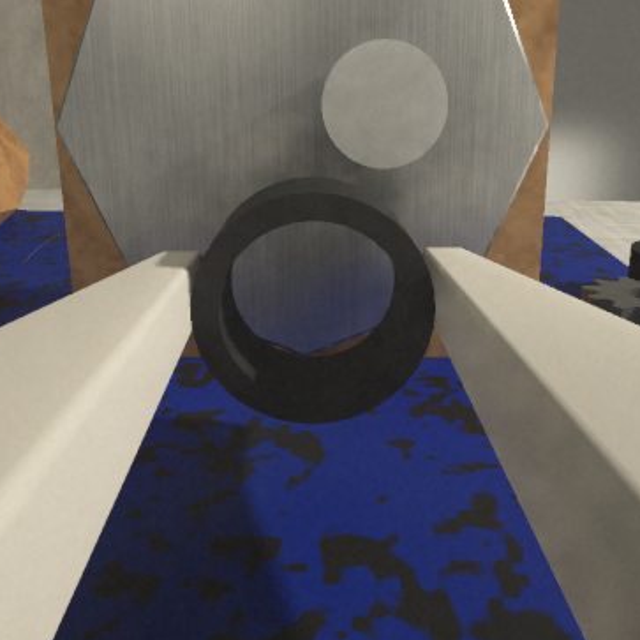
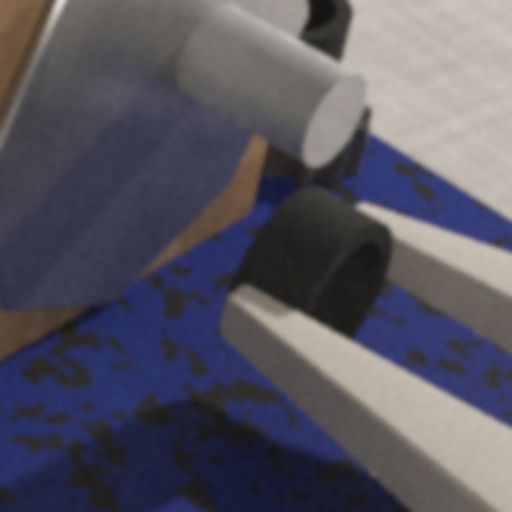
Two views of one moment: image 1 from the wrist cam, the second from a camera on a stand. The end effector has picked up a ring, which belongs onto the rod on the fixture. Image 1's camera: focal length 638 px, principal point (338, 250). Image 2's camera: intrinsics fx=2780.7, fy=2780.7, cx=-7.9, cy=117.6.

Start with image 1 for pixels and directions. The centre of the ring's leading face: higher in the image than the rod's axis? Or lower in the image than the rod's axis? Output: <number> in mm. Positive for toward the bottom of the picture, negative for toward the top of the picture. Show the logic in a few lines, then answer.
Leading end at (313, 281), rod at (384, 105)
Gap along the axis ≈ 1.1 mm
Pushed straight on, it lands at (313, 279)
Its miss has a component of 174.0 px toward the bottom of the picture
Scale that way ≈ 5.92 px/mm
Offset = 174.0 / 5.92 = 29.4 mm
=> +29.4
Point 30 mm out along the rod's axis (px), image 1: (400, 109)
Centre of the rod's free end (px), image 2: (335, 120)
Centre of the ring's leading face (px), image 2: (274, 265)
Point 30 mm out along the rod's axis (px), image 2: (461, 191)
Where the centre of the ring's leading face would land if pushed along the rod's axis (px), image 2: (270, 262)

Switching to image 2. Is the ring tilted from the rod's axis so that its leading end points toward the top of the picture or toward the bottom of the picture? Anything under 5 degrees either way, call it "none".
none

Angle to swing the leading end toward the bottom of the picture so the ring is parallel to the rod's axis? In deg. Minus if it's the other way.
-1
